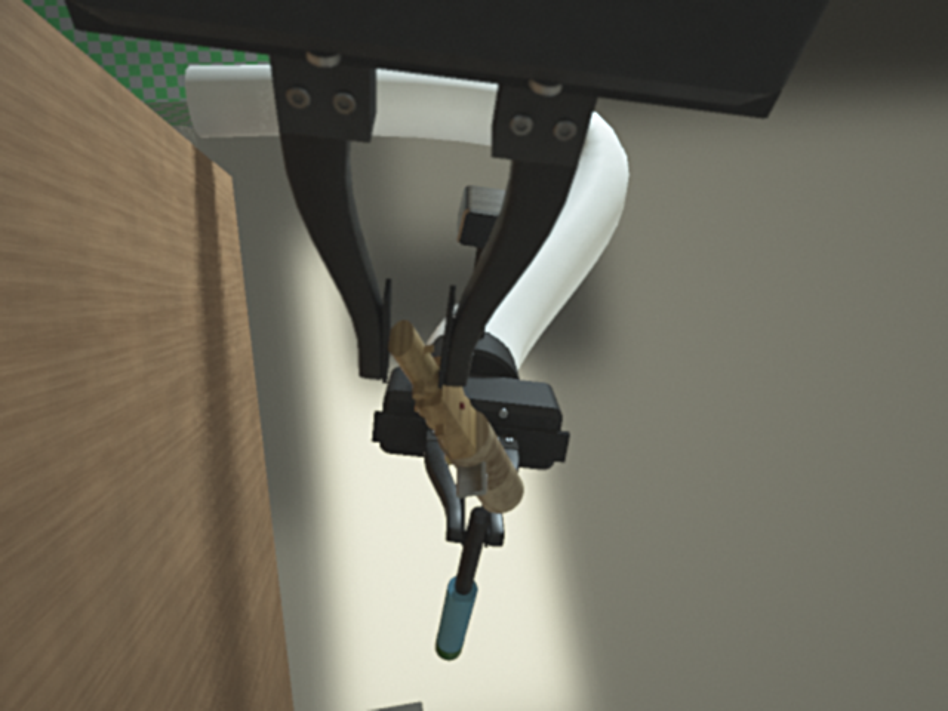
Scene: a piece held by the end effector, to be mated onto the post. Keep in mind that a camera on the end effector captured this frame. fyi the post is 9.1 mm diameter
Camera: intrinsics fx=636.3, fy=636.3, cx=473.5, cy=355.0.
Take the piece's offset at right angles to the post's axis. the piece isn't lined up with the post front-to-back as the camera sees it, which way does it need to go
forward, toward the camera
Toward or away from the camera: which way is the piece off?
Away from the camera
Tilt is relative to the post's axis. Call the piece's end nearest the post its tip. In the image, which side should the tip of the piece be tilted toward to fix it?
Left
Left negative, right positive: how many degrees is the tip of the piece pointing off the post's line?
21°
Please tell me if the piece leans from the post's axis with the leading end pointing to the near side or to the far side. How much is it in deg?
17° to the far side
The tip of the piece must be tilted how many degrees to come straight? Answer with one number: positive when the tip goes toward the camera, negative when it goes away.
+17°
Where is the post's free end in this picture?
(480, 512)
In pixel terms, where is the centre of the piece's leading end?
(501, 491)
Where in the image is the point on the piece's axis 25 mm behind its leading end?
(484, 465)
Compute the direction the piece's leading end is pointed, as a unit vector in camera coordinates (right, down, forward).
[0.29, 0.56, 0.78]
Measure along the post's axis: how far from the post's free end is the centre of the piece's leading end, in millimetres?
15.0 mm
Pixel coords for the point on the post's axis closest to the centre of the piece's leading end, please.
(486, 491)
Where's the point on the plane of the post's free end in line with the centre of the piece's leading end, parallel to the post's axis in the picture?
(496, 512)
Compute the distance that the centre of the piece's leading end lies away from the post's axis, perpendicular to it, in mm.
6.5
